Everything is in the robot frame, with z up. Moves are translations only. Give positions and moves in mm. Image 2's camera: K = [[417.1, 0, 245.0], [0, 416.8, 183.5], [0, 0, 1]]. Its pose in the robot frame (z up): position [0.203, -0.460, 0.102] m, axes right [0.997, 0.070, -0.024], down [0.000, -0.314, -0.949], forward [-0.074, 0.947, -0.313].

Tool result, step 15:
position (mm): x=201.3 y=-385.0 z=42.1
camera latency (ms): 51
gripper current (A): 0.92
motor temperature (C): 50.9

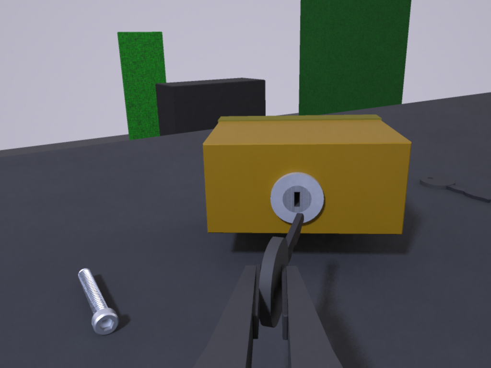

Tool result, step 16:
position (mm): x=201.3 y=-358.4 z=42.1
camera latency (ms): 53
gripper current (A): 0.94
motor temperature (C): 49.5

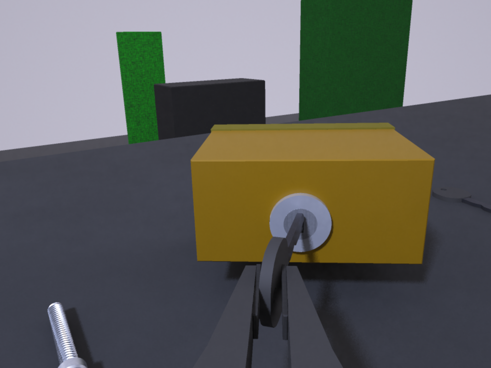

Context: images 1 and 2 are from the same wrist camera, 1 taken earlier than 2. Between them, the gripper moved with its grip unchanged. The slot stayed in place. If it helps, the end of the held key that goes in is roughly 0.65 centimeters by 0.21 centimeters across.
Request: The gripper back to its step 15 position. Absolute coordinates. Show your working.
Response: Now at x=201.3 y=-358.4 z=42.1
Move by x=0.0 y=-26.6 z=0.0
x: 201.3 + 0.0 = 201.3
y: -358.4 - 26.6 = -385.0
z: 42.1 + 0.0 = 42.1
Final answer: x=201.3 y=-385.0 z=42.1
